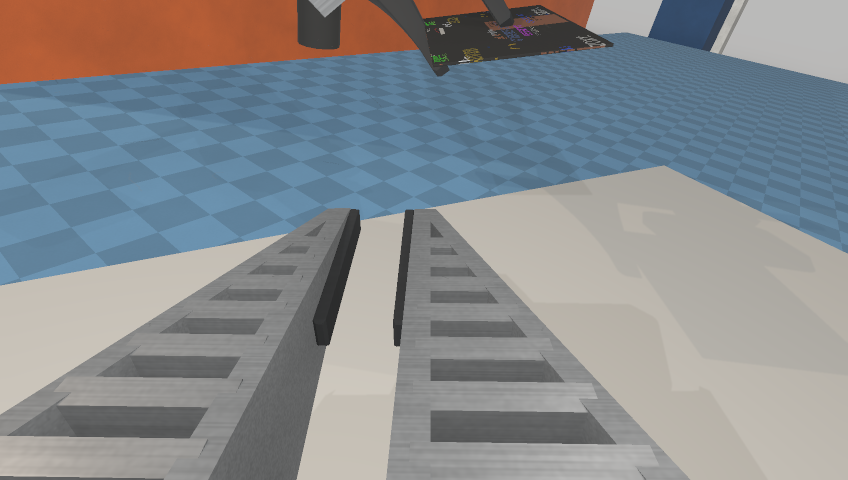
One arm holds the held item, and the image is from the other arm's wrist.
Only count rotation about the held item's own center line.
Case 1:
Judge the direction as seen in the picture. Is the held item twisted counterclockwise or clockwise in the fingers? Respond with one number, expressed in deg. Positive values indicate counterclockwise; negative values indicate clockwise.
-29
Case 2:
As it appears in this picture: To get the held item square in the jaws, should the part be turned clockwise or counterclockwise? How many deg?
Counterclockwise, 29 degrees
